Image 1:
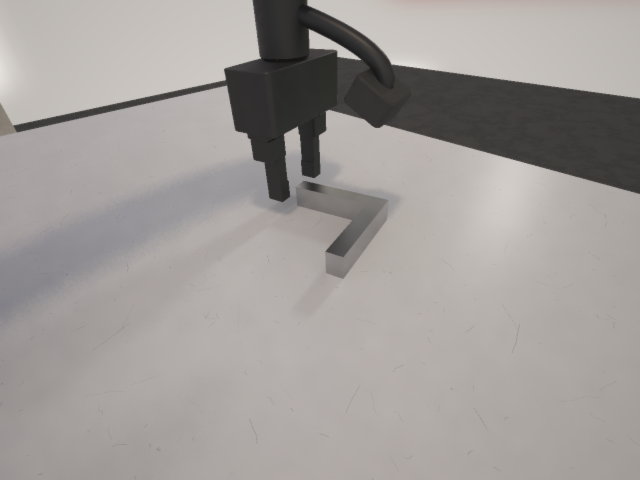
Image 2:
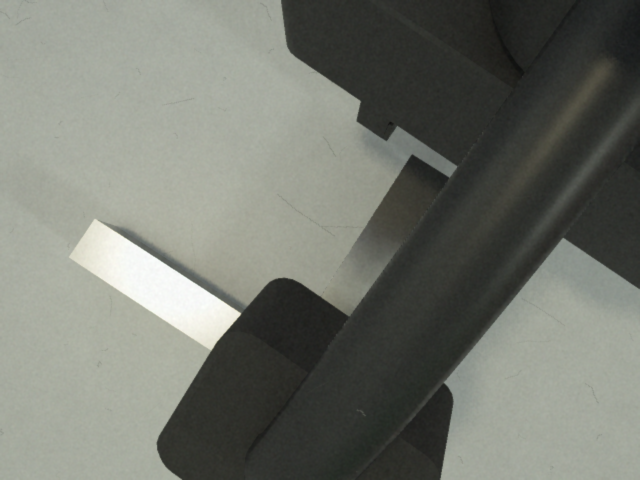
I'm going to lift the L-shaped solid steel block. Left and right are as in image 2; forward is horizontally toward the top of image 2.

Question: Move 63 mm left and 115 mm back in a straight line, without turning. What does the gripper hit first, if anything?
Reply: The L-shaped solid steel block
